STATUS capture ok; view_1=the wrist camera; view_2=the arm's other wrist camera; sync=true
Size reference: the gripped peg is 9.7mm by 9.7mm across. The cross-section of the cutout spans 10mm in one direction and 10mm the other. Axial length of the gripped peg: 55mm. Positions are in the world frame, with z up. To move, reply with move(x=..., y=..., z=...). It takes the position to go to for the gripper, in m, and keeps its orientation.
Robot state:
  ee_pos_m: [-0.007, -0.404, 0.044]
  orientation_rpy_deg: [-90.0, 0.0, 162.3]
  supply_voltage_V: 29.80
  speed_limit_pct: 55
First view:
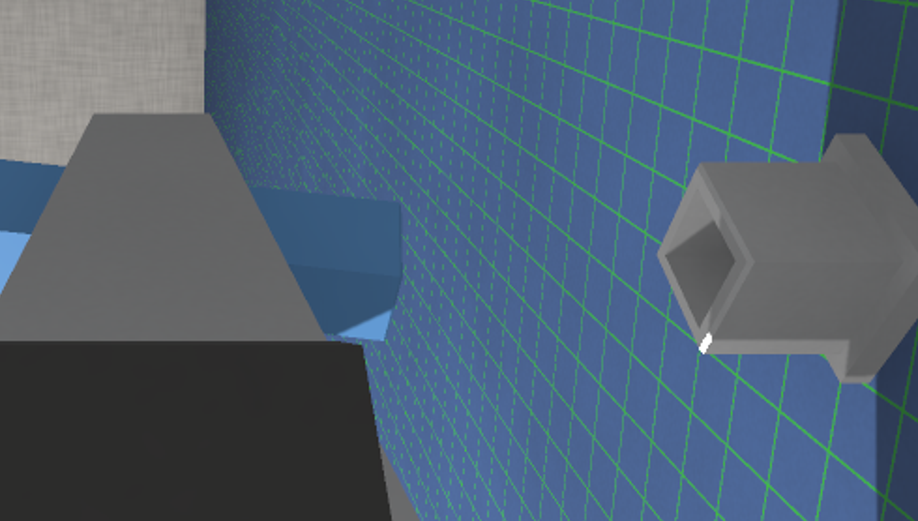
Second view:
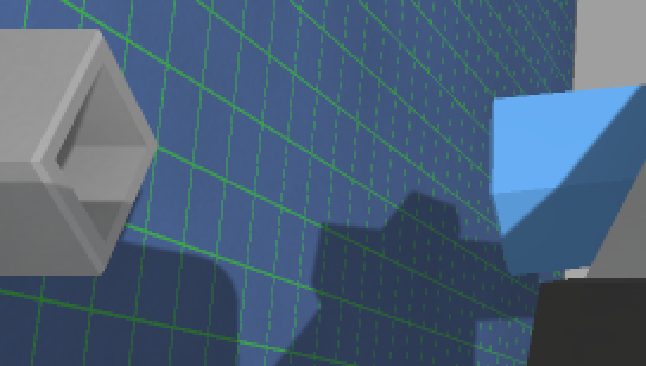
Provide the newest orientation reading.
[-90.0, 0.0, 162.3]
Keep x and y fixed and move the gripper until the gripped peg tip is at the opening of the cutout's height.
move(x=-0.007, y=-0.404, z=0.013)
